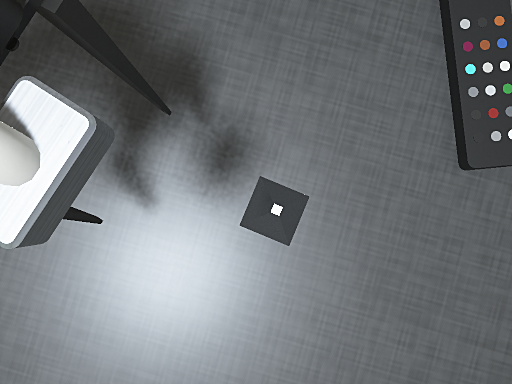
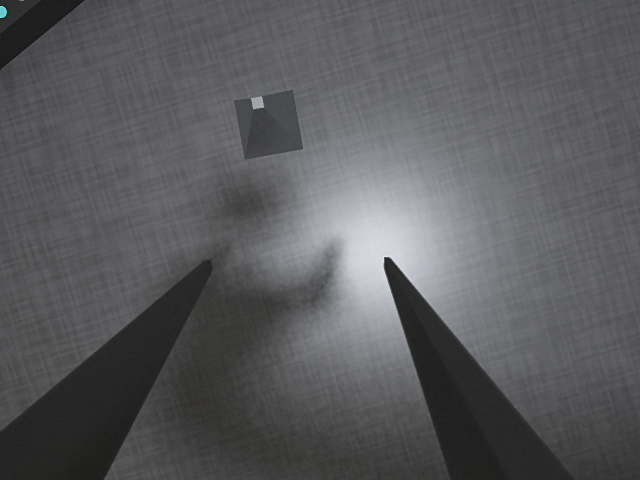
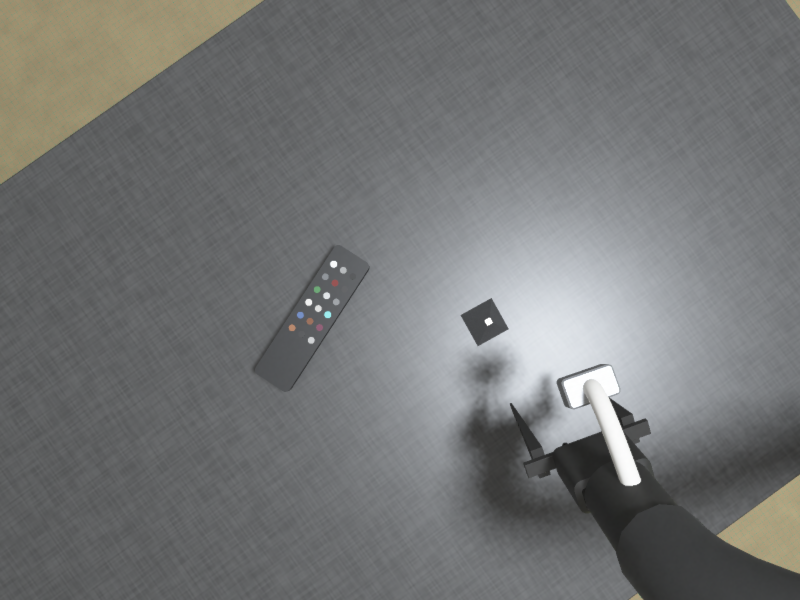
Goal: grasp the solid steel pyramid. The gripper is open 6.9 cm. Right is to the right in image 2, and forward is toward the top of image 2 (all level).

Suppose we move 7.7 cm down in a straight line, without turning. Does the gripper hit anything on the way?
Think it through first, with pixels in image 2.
Path of the gripper's tip: (297, 263) to (306, 251)
Height above the table: 8.4 cm to 0.7 cm
Nothing is in the way.
Answer: No.
